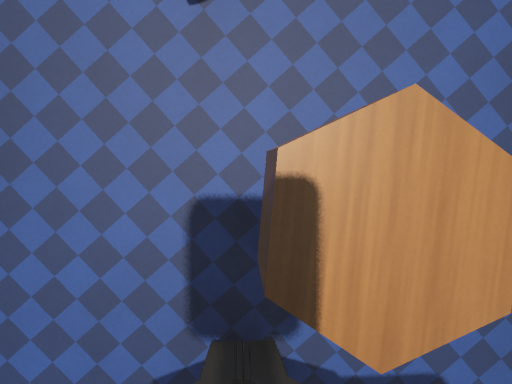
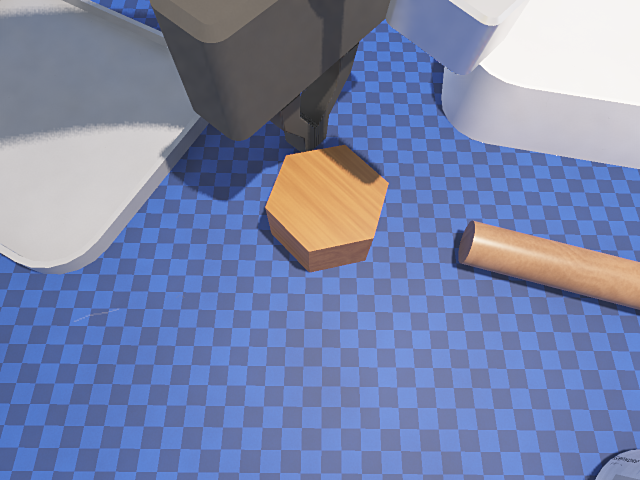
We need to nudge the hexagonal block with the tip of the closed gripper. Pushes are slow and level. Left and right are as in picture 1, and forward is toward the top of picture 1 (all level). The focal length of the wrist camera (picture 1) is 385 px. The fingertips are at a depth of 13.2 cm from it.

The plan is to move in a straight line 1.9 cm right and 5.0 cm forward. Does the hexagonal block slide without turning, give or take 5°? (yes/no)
no
